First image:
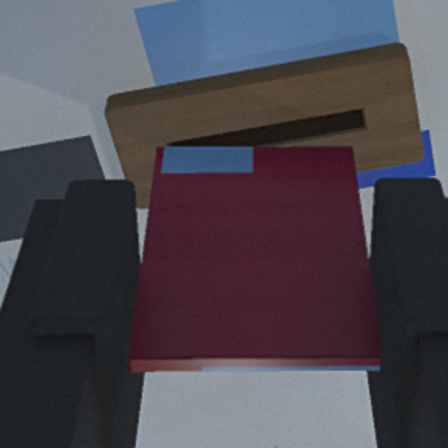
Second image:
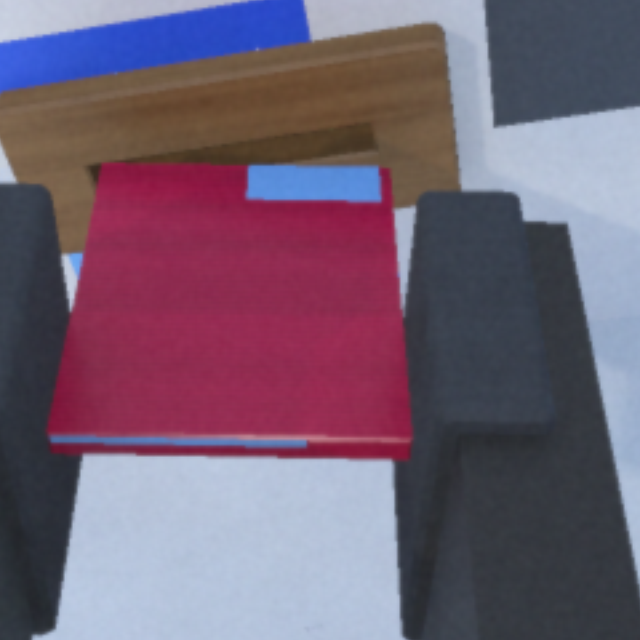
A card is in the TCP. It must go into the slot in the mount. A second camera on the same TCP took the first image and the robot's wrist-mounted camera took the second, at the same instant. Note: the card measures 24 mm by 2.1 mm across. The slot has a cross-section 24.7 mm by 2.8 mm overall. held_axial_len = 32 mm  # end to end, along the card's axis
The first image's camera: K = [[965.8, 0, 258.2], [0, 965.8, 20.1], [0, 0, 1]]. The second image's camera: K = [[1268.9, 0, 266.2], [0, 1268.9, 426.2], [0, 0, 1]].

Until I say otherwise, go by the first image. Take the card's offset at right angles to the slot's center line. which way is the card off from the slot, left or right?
left

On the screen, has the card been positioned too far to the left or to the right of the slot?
It has been positioned too far to the left.

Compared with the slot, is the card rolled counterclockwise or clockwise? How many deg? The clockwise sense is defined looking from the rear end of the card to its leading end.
Clockwise, 11°

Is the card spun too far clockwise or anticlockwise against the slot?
clockwise

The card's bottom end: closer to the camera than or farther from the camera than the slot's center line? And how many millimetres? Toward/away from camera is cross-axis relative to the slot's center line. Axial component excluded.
Farther, 0.5 mm

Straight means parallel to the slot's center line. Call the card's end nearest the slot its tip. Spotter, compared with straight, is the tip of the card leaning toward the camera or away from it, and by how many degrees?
Toward the camera, 4°

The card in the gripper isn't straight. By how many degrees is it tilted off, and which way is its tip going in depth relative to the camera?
4°, tip toward the camera

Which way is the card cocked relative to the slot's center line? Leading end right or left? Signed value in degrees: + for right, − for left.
0
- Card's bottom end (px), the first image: (254, 152)
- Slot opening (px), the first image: (266, 136)
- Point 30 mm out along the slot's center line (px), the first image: (271, 307)
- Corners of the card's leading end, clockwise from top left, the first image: (156, 146), (352, 145), (351, 158), (157, 159)
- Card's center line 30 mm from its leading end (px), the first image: (255, 348)
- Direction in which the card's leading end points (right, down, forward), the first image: [-0.01, -0.51, 0.86]
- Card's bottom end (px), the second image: (246, 174)
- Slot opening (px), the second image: (230, 159)
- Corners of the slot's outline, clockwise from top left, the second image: (87, 167), (371, 125), (375, 152), (97, 192)
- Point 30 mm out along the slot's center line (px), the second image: (211, 423)
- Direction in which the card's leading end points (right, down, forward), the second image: [0.02, -0.71, 0.71]
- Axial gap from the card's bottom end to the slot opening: 2.7 mm
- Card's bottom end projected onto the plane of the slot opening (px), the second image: (247, 154)
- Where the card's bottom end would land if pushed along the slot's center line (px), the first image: (254, 140)
